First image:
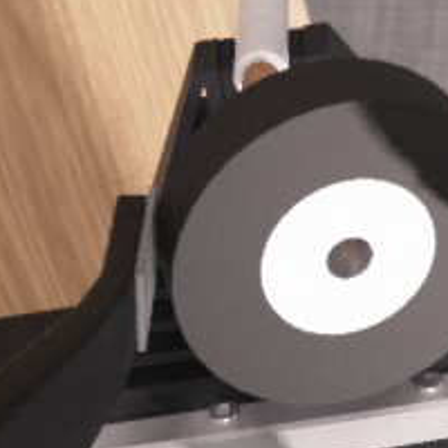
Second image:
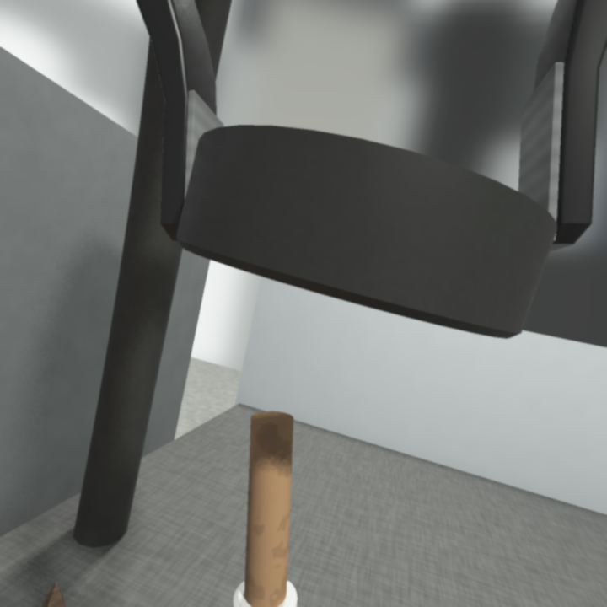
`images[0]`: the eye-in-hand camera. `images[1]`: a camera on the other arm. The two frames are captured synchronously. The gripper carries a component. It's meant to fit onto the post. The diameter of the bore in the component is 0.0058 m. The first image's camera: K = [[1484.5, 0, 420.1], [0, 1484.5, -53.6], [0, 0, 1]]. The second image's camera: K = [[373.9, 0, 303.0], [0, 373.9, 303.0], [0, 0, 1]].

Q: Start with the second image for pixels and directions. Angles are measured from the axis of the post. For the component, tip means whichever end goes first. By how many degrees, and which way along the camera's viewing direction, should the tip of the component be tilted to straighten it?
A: 6° toward the camera
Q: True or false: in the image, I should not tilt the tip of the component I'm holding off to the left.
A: True
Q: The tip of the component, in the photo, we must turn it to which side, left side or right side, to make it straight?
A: right
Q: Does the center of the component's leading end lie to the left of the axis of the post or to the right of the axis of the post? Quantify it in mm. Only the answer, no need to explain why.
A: 8.0 mm right
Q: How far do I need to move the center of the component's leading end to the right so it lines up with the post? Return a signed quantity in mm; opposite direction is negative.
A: -8.0
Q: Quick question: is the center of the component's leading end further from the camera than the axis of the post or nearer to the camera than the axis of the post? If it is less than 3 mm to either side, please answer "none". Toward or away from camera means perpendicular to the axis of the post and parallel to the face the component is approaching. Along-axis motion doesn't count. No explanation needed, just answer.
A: none
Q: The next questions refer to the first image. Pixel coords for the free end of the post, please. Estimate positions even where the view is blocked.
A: [259, 150]
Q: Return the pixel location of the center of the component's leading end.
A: [323, 205]
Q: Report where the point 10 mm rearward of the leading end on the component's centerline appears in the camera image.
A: [346, 252]
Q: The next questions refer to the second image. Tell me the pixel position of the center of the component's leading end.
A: [340, 287]
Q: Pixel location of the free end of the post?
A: [272, 417]
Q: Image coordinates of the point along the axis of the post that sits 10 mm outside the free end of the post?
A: [275, 339]
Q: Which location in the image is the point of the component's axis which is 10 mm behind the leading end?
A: [362, 209]
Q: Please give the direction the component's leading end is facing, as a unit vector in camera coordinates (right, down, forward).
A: [-0.26, 0.96, 0.11]
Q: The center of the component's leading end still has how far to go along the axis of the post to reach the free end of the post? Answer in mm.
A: 16.9 mm
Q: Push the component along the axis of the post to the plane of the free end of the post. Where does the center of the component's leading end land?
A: [335, 421]
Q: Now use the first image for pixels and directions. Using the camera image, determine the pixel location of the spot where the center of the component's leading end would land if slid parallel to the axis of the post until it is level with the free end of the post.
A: [320, 141]
